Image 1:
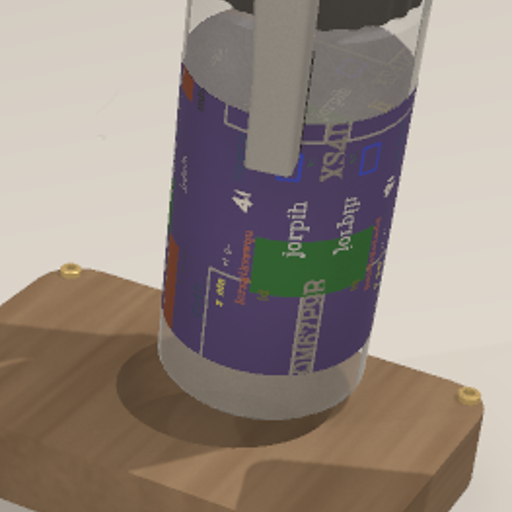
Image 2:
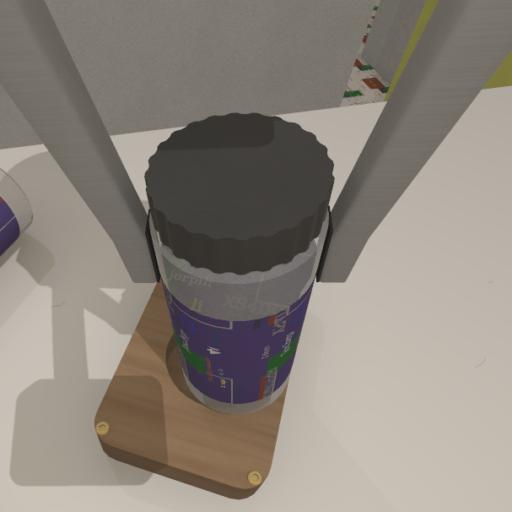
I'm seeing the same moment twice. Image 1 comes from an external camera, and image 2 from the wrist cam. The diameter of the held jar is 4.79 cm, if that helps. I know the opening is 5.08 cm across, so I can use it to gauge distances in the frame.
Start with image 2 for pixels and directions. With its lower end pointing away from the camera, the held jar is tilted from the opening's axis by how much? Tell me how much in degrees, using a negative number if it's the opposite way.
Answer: 4.4
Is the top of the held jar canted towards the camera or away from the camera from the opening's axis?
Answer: towards
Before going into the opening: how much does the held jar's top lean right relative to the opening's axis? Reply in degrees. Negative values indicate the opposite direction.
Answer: -6.9
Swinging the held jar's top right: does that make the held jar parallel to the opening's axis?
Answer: yes
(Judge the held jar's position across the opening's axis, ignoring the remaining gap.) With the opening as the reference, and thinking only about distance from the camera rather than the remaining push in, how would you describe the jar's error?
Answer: Closer to the camera than the target
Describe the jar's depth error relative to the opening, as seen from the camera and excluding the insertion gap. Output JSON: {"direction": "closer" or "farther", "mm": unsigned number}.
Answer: {"direction": "closer", "mm": 5}
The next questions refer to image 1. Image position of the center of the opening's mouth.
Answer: (225, 388)
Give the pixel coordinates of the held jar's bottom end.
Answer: (260, 358)
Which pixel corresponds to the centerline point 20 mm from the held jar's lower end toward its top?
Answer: (270, 287)
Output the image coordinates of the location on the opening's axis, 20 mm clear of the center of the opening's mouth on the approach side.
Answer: (232, 310)
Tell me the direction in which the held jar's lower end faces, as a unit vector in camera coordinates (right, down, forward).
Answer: [-0.06, 0.70, 0.71]
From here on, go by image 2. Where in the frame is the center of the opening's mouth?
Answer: (219, 357)
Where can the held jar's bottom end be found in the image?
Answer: (236, 364)
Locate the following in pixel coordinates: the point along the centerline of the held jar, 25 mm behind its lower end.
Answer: (236, 337)
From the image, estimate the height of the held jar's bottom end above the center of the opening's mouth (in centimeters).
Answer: 0.5
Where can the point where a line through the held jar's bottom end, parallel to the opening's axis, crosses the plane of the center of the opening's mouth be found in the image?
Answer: (234, 370)
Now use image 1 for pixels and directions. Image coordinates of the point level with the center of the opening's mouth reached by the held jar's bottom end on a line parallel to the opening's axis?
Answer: (258, 378)
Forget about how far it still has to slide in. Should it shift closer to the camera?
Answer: Yes
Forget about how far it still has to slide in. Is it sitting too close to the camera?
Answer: No
